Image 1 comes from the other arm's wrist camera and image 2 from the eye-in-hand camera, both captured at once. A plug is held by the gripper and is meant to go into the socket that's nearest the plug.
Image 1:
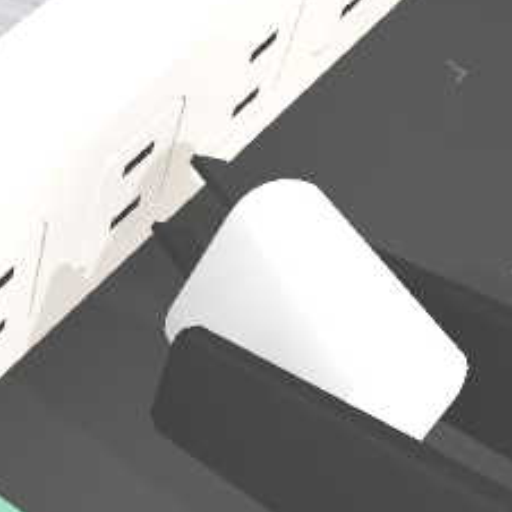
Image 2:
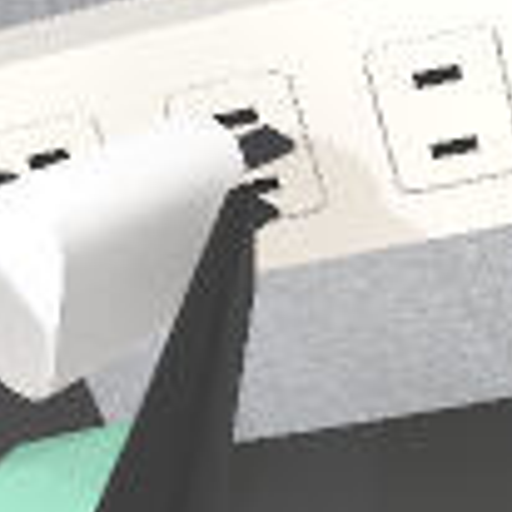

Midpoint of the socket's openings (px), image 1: (131, 186)
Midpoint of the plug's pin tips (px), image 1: (187, 193)
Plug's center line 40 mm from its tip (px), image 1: (319, 368)
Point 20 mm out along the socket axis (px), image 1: (241, 257)
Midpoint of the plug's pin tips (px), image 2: (274, 170)
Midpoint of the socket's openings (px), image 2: (246, 153)
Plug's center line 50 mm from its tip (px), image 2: (33, 289)
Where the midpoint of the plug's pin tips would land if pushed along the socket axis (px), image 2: (279, 151)
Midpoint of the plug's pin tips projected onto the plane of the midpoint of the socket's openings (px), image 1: (151, 170)
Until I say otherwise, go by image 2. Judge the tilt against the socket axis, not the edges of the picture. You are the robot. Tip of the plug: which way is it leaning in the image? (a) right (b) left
a
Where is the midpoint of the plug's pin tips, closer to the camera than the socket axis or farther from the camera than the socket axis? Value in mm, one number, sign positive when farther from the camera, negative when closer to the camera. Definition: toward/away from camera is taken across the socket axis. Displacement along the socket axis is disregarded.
-1.9
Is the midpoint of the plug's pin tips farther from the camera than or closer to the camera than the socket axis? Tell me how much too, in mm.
Closer, 1.9 mm
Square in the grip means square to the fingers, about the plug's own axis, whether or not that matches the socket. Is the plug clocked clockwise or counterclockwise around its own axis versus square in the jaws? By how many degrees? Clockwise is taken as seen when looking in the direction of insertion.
Clockwise, 13.9°
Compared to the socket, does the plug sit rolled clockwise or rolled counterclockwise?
Clockwise
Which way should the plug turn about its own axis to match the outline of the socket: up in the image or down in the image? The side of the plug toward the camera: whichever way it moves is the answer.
Up
